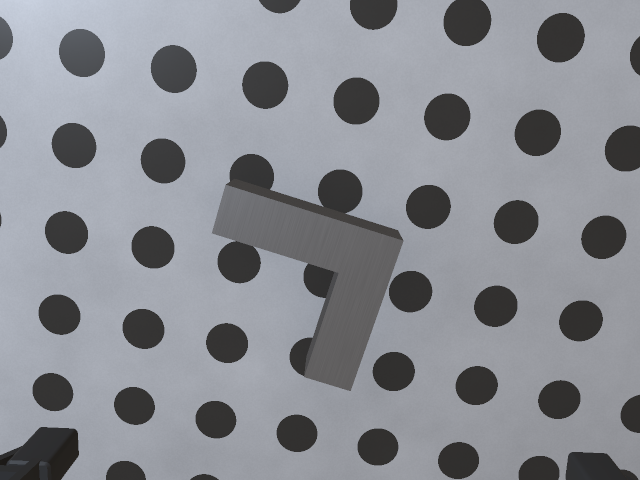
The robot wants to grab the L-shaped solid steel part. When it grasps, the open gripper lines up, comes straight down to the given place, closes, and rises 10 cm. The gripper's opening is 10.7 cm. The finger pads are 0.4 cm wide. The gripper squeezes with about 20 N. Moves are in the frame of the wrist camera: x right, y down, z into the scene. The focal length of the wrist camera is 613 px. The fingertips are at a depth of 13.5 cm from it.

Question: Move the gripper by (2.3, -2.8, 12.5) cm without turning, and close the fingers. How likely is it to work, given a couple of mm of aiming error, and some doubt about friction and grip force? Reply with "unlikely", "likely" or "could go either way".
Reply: could go either way
